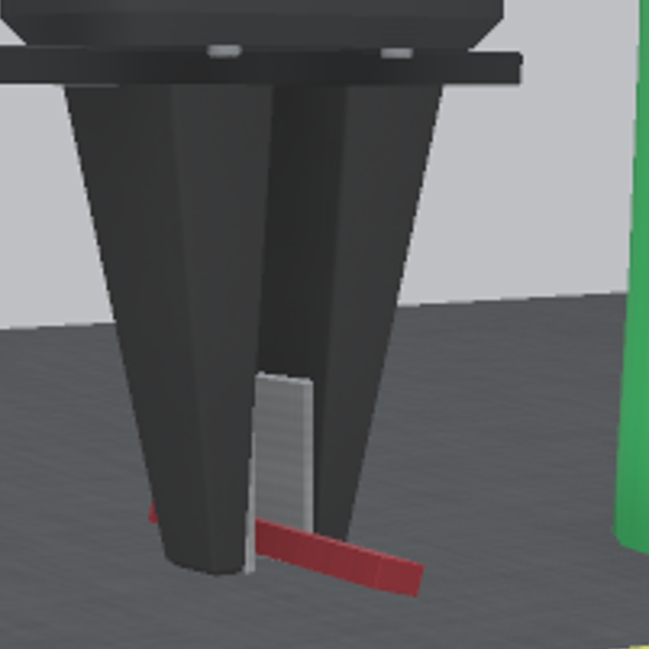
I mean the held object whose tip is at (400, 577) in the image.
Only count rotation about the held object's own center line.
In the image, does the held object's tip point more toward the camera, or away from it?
Toward

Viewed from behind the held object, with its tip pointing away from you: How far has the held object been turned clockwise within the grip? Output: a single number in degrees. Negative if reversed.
-14

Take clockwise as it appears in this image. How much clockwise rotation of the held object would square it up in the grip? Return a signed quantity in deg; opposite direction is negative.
-14
